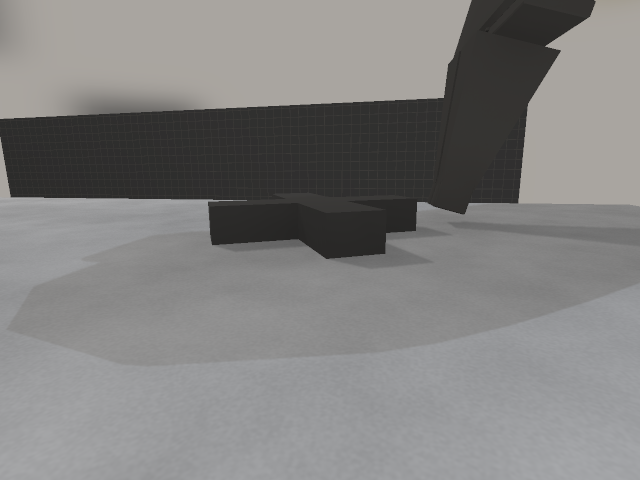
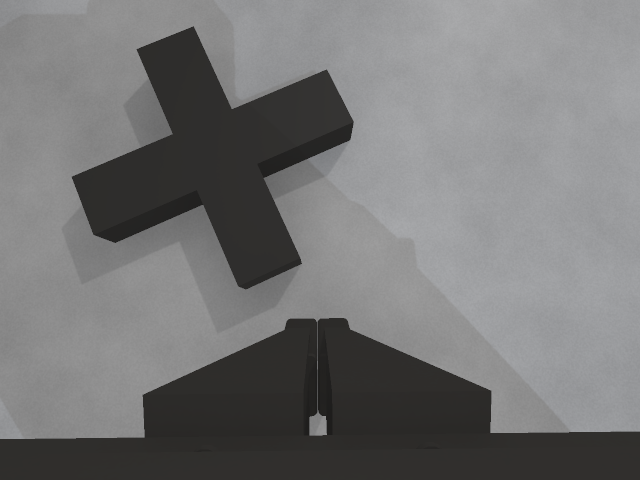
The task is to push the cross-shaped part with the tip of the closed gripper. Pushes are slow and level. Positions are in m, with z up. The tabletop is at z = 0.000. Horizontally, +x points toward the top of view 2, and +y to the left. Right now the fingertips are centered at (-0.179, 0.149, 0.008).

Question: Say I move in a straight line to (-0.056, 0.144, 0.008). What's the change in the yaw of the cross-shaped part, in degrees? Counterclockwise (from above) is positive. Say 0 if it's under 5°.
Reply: 49

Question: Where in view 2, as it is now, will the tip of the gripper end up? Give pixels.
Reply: (329, 34)

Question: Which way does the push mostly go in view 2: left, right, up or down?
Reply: up
